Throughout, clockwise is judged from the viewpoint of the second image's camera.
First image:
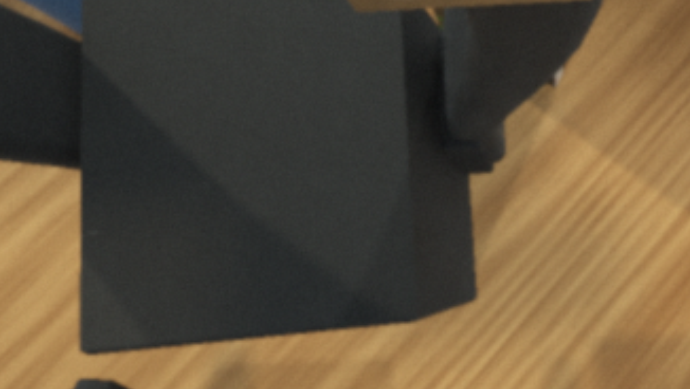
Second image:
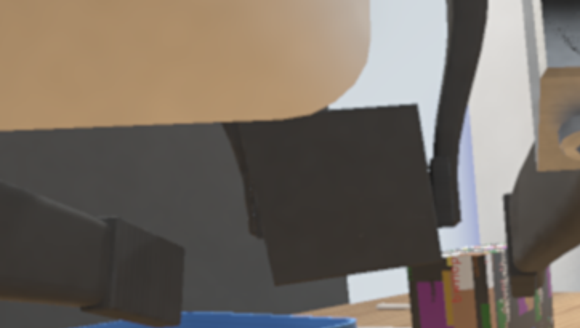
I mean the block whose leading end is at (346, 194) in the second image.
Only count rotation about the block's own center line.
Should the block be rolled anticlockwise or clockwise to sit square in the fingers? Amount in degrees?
Clockwise, 4.0°
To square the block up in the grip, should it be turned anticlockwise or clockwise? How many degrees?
Clockwise, 4.0°
